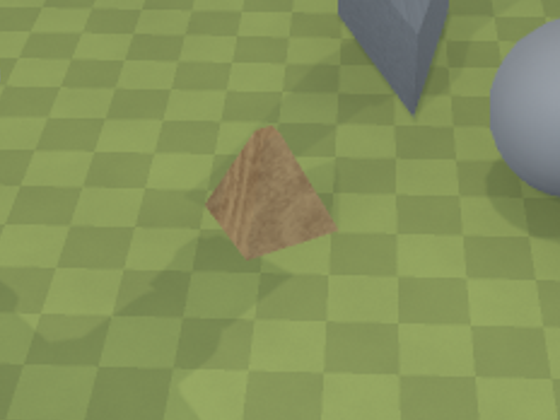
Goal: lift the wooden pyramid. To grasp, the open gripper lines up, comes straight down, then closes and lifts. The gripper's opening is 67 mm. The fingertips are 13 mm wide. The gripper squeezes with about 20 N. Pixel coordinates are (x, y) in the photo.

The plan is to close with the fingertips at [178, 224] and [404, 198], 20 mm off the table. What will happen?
The fingers miss it, and close on air.
